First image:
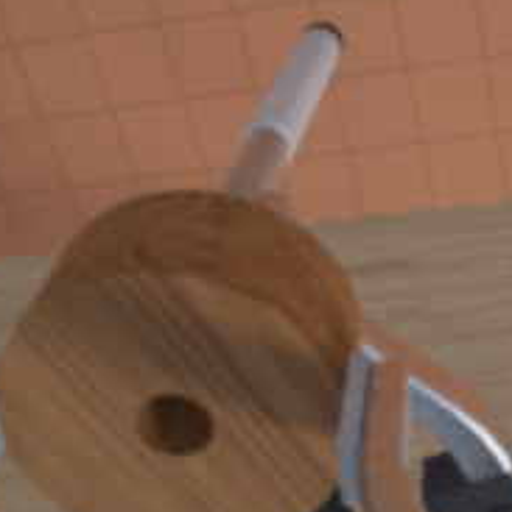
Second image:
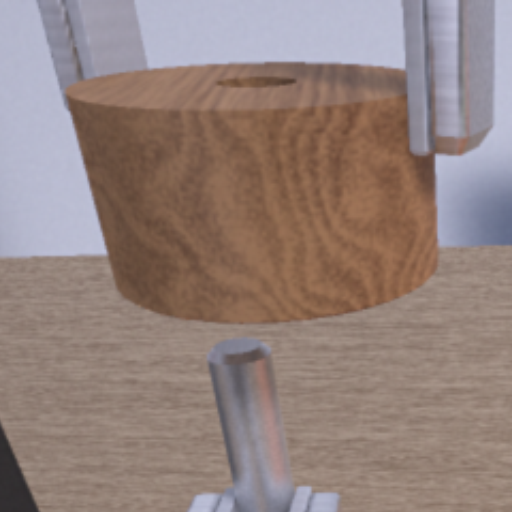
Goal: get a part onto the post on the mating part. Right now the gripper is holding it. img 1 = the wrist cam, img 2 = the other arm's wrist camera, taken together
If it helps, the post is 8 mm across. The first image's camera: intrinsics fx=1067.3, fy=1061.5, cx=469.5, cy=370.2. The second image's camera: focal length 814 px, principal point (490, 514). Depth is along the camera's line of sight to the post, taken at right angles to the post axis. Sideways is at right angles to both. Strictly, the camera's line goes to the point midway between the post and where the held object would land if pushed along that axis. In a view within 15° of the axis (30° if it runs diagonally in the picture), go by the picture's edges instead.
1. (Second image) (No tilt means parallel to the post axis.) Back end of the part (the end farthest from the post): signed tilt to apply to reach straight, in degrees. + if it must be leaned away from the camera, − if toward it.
3°
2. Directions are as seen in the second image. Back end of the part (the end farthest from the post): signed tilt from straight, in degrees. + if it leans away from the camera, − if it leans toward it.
-3°
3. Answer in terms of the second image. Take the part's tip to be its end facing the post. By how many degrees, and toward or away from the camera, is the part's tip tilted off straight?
3 degrees, away from the camera.
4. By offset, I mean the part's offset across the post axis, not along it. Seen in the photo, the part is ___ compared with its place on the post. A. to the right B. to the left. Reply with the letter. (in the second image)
A
